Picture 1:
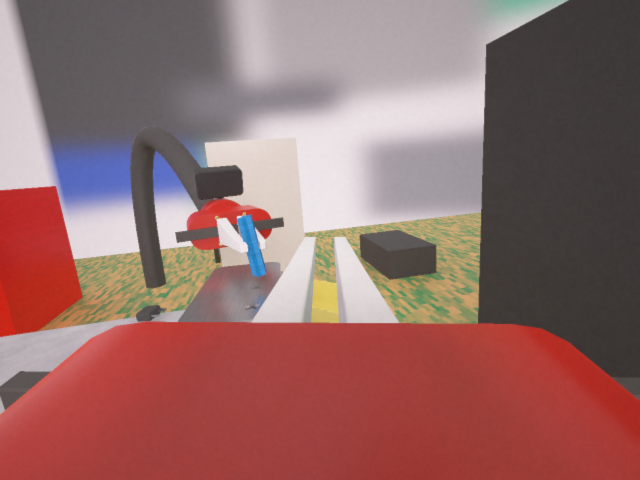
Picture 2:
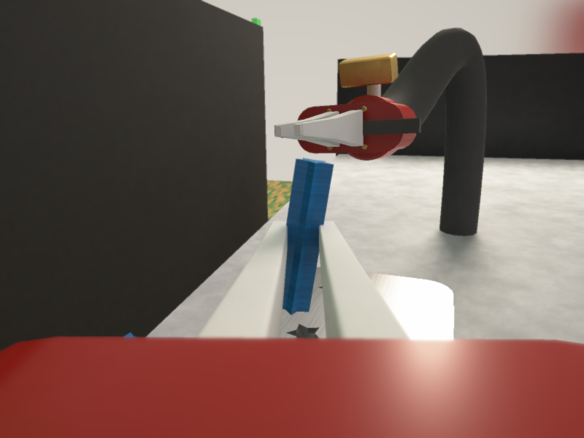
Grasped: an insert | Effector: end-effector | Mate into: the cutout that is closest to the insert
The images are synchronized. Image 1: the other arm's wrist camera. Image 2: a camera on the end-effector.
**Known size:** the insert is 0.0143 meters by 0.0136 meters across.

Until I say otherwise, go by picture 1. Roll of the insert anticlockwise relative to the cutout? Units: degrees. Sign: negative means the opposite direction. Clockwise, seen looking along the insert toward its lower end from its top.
+19
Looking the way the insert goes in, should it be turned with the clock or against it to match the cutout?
With it
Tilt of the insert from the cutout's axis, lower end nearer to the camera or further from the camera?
further
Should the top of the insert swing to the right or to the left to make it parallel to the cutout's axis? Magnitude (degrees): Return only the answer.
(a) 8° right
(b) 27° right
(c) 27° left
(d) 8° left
a
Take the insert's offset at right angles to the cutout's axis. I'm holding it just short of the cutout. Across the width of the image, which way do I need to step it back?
To the left.
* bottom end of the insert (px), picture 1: (260, 274)
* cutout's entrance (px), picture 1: (256, 286)
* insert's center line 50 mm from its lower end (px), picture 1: (247, 226)
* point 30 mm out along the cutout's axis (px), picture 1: (253, 257)
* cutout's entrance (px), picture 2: (304, 333)
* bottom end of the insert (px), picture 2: (291, 307)
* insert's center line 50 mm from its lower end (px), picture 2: (310, 186)
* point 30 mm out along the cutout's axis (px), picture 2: (304, 265)
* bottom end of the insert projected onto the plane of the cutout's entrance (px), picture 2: (291, 333)
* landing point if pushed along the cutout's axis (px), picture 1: (261, 285)
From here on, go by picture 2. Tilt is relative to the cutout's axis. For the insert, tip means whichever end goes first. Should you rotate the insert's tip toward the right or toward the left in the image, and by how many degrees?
Toward the right, 9°
